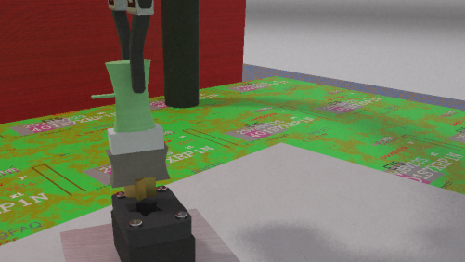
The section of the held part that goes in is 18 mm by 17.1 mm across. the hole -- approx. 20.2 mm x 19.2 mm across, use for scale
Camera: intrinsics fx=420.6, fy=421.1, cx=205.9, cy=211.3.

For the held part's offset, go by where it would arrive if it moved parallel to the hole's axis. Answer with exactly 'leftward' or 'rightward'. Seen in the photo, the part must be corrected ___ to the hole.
rightward

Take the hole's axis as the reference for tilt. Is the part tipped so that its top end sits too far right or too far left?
left

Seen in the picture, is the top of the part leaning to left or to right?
left

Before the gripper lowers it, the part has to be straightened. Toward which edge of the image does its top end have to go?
Right

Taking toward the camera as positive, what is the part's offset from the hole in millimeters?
-6.4 mm

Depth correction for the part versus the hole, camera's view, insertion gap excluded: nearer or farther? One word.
nearer

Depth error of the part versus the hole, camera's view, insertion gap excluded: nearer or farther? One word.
farther
